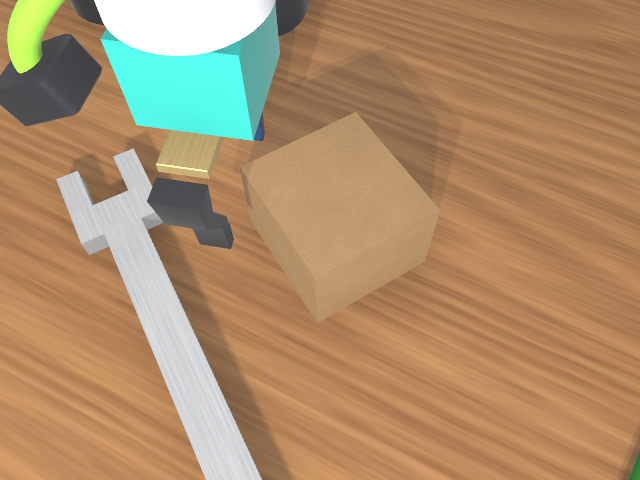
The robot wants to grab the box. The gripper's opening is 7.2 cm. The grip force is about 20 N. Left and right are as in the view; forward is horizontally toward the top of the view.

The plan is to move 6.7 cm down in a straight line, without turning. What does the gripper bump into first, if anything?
The table
